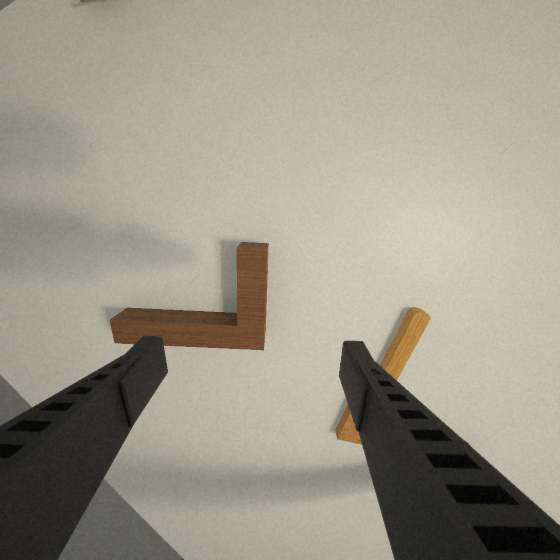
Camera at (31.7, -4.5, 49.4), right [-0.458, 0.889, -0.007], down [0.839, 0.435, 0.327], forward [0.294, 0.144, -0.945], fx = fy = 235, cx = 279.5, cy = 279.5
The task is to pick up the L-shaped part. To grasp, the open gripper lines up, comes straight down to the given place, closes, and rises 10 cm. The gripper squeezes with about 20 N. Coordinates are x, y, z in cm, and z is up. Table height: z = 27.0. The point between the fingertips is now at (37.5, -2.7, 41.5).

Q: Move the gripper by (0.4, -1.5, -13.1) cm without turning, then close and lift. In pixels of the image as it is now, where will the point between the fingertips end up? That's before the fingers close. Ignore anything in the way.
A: (253, 264)

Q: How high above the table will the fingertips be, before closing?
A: 1.5 cm

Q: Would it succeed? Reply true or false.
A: true
